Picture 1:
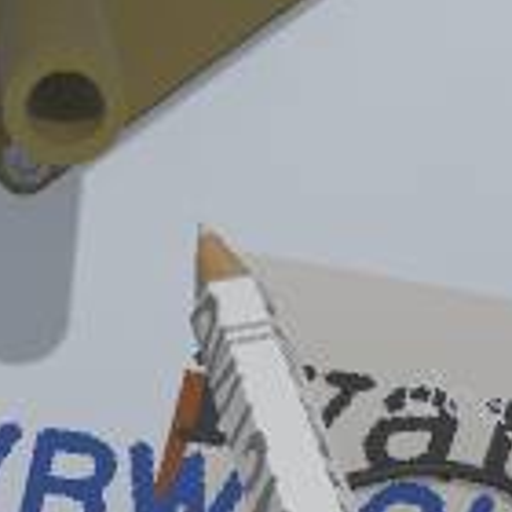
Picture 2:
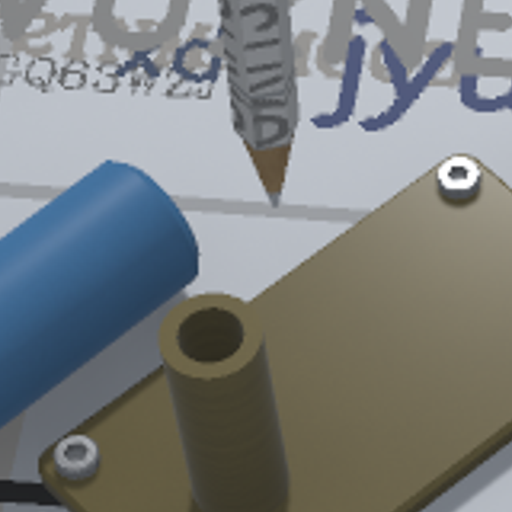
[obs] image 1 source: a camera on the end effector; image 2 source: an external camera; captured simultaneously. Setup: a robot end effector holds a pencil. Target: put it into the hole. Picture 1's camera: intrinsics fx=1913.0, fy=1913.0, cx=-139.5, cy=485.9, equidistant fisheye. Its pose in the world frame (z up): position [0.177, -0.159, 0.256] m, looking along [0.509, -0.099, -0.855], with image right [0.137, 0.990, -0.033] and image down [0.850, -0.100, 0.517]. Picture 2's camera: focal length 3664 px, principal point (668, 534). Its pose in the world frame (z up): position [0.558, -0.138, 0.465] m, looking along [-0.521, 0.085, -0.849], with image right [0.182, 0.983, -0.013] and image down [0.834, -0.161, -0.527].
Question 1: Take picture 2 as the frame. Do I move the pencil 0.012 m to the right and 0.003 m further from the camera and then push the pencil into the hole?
No. That move goes the wrong way. Tilt the pencil's tail end 4° further from the camera, pivoting on its leading end. Move the pencil 0.012 m to the left and 0.003 m further from the camera. Then slide it straight in.
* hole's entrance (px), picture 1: (65, 108)
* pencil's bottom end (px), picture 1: (201, 223)
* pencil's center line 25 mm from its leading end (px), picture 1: (245, 345)
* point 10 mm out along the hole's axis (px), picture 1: (70, 138)
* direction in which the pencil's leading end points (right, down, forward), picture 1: [-0.01, -0.57, 0.82]
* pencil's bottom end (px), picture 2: (275, 204)
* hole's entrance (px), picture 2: (210, 335)
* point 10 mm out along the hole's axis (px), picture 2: (201, 293)
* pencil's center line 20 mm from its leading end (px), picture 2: (266, 118)
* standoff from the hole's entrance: 0.031 m
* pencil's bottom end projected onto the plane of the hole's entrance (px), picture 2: (298, 338)
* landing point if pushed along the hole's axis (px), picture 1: (168, 120)
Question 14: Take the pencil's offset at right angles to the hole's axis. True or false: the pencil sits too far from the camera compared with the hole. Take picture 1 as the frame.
True
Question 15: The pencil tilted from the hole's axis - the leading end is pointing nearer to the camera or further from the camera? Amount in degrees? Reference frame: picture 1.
4° nearer
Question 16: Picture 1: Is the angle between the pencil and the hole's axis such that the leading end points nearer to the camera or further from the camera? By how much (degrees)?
4° nearer
